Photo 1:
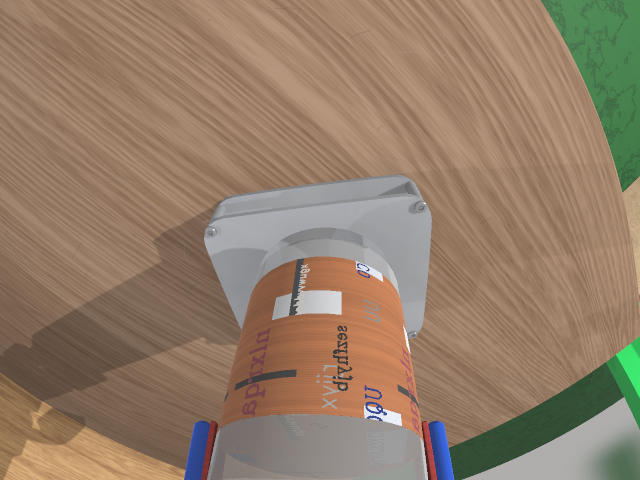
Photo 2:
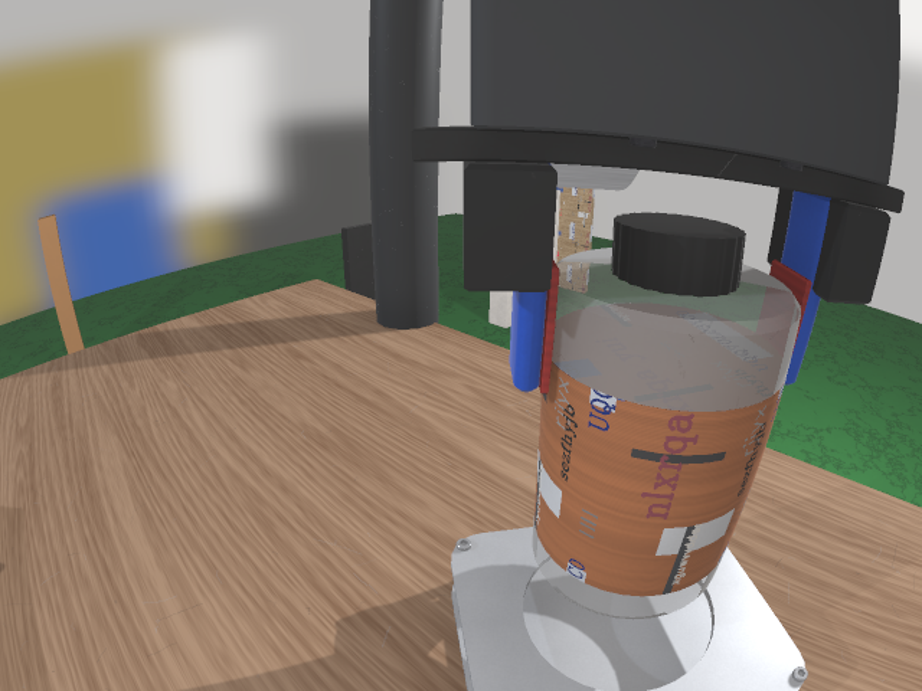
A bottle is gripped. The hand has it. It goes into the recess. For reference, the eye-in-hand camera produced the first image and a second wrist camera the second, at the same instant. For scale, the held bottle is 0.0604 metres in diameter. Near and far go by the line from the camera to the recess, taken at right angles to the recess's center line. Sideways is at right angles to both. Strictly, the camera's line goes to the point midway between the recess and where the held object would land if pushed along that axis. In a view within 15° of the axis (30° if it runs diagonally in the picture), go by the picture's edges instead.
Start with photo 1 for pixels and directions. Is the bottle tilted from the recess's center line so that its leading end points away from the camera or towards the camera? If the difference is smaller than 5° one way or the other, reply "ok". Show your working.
Leading end at (325, 293)
50 mm back along its center line: (321, 399)
If it were straight, that would be at (328, 399)
The difference has a component of 0.2 px away from the camera
At about 1.39 px/mm, that's 0.2 / 1.39 = 0.1 mm
Its back end leans asin(0.1 / 50) = 0° that way
Final answer: ok

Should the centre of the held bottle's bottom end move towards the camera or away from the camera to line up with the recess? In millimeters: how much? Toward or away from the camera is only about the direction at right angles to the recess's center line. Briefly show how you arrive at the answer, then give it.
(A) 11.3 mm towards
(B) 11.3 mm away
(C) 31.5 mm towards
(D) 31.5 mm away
Photo 1: leading end at (325, 293), recess at (325, 283)
Photo 2: leading end at (626, 545), recess at (621, 606)
Let g be the gap along the axis, d the offset away from photo 1's camera, and s the offset to the right in photo 1
s ≈ 0.3 mm
In photo 1 it looks 4.2 mm out along the axis: 0.68 g + 0.74 d = 4.2
In photo 2 it looks 19.0 mm out along the axis: 0.61 g - 0.67 d + 0.42 s = 19.0
Solving: g = 18.5 mm, d = -11.3 mm
Final answer: B

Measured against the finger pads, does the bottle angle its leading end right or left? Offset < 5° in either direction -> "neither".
neither

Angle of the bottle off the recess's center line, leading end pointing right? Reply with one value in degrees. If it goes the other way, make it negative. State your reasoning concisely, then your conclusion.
Leading end at (325, 293)
50 mm back along its center line: (321, 399)
If it were straight, that would be at (328, 399)
The difference has a component of 6.3 px left
At about 3.11 px/mm, that's 6.3 / 3.11 = 2.0 mm
Its back end leans asin(2.0 / 50) = 2° that way, so its leading end points right
Final answer: +2
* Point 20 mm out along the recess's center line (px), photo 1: (325, 314)
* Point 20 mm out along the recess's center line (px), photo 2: (636, 568)
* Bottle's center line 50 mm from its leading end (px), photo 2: (655, 413)
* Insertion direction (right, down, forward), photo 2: [0.00, 0.91, 0.41]
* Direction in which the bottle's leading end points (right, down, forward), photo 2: [0.04, 0.91, 0.41]
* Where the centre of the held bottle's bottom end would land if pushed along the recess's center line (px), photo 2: (614, 580)
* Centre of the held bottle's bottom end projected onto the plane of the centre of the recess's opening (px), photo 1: (325, 265)

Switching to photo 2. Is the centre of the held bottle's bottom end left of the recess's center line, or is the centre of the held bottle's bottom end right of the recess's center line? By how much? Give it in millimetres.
Left, 5.4 mm

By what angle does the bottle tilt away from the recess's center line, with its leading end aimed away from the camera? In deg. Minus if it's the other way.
+1
